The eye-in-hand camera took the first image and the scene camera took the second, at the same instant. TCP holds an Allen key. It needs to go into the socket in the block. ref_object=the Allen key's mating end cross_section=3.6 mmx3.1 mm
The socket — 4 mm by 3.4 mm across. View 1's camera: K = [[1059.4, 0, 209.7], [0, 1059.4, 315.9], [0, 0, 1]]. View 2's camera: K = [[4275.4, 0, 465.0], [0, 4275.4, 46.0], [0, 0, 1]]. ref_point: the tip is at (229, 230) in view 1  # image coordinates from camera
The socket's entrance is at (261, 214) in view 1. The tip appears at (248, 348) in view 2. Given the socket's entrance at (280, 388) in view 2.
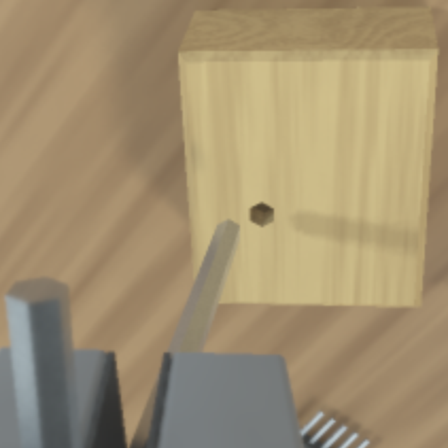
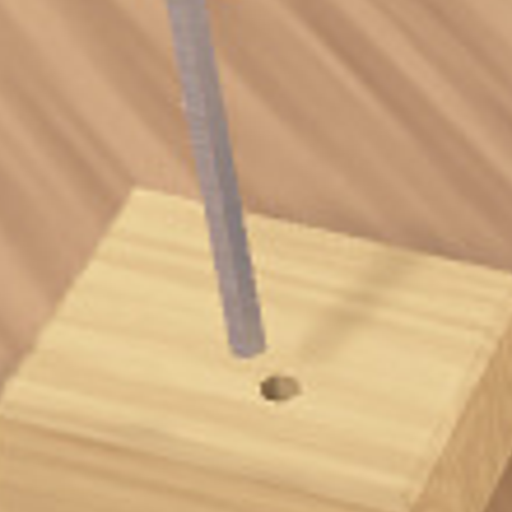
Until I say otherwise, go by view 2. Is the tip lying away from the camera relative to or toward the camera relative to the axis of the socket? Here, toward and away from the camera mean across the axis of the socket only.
Toward
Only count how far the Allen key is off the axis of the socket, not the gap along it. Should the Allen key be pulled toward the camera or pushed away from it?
pushed
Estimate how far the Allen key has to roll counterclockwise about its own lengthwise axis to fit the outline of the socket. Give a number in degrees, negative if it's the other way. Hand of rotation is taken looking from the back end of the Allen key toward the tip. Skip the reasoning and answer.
1
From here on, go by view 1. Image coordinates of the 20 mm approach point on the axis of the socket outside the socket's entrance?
(249, 289)
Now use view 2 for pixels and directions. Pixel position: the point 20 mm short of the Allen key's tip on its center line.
(214, 163)
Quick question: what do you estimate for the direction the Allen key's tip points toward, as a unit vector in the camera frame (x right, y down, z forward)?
[0.11, 0.81, 0.58]
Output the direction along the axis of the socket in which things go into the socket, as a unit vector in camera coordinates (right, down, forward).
[-0.01, 0.80, 0.60]
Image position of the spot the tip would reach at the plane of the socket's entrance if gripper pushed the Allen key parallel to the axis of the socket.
(249, 412)
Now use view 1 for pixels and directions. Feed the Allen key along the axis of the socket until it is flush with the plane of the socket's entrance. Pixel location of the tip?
(234, 205)
